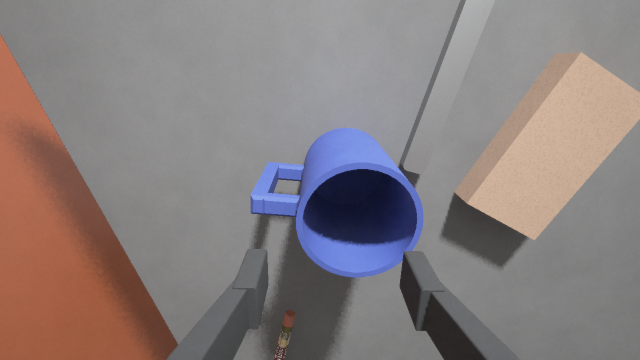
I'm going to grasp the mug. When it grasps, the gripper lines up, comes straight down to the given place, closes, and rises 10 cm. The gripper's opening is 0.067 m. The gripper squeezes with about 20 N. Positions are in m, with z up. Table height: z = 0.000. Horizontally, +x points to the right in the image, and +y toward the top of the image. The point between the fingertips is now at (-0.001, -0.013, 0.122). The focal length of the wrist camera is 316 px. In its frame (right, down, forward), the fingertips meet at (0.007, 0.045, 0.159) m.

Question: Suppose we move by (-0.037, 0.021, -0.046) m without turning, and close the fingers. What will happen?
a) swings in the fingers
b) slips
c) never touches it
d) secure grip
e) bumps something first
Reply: d

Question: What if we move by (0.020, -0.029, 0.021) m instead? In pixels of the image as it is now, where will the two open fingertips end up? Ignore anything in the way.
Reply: (307, 347) and (449, 348)

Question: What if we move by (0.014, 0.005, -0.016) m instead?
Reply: (298, 243) and (420, 244)

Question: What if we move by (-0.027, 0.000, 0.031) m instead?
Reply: (191, 312) and (355, 314)

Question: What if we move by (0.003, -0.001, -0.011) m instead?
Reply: (277, 257) and (401, 259)
